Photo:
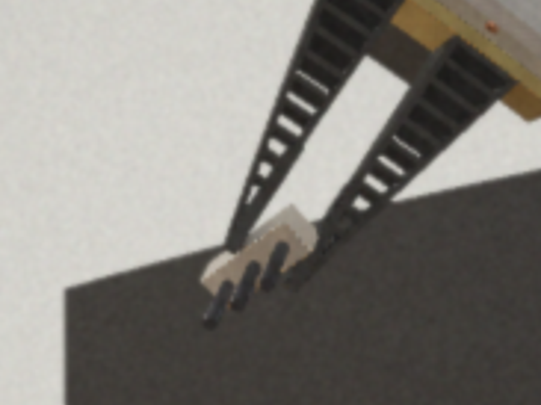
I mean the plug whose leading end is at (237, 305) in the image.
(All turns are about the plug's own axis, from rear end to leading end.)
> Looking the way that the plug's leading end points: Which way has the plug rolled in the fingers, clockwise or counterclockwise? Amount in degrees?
15 deg counterclockwise
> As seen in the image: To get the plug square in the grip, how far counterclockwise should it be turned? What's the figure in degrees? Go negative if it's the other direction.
15
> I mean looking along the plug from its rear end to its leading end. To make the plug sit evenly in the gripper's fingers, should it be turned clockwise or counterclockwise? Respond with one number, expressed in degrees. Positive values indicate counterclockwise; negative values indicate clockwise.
-15
